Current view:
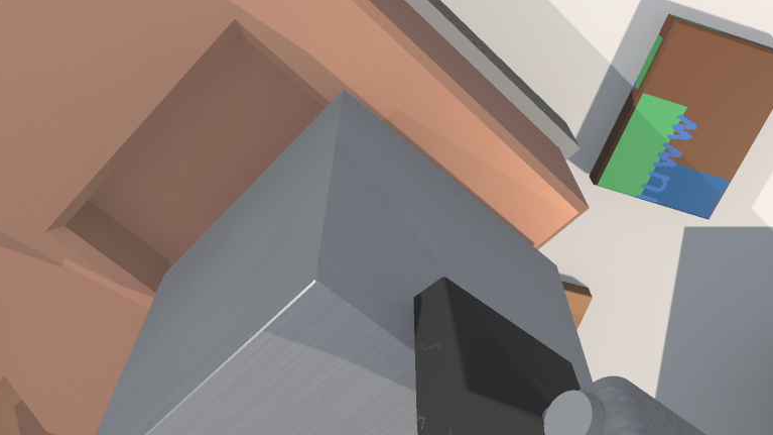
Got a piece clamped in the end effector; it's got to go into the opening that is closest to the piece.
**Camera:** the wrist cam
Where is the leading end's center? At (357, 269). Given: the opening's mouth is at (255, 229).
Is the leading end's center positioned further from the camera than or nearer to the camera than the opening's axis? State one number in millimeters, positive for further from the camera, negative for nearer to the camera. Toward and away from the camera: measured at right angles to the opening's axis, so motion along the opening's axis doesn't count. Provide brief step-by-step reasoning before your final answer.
Leading end at (357, 269), opening at (255, 229)
Gap along the axis ≈ 2.4 mm
Pushed straight in, it lands at (357, 262)
Its miss has a component of 15.0 px further from the camera
Scale that way ≈ 4.63 px/mm
Offset = 15.0 / 4.63 = 3.2 mm
Final answer: 3.2
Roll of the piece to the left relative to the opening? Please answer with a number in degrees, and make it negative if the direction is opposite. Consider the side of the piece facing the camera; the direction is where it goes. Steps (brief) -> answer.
Across its leading end, its midline runs from (247, 187) to (456, 343)
Matched to the opening, that would run from (249, 185) to (453, 345)
So it's rolled about 1° to the left
Final answer: 1
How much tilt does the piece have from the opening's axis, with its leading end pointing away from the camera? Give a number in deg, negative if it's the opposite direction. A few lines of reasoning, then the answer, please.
If it were straight, the piece would be seen about 33° from end-on
It's seen about 37° from end-on
Its rear end leans 37 - 33 = 4° further from the camera, so its leading end points nearer to the camera
Final answer: -4
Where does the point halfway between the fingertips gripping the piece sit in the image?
(341, 430)
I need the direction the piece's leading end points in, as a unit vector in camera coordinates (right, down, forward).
[0.04, -0.46, 0.88]
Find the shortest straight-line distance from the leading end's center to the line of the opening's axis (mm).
20.0
